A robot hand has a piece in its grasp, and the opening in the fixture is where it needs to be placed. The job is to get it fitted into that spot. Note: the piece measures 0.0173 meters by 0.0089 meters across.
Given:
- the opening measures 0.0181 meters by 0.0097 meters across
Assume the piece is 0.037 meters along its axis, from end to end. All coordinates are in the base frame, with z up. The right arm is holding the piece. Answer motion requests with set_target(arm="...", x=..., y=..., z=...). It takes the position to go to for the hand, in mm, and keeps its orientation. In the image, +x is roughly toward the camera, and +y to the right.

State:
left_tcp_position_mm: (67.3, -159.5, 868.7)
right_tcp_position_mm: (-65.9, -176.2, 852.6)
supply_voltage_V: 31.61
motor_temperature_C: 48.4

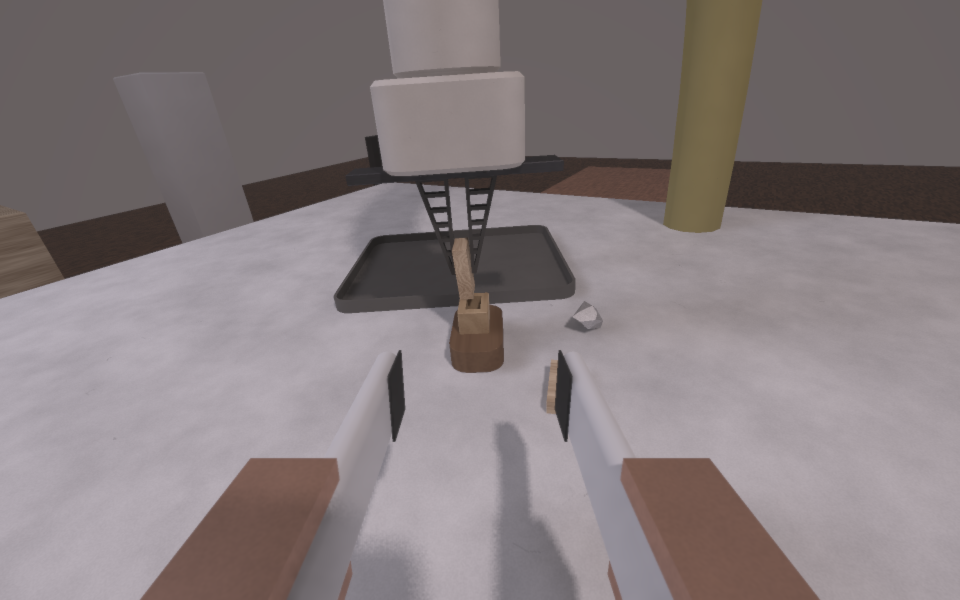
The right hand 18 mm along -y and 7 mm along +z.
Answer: set_target(arm="right", x=-65.9, y=-194.2, z=859.6)
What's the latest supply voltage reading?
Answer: 31.61 V
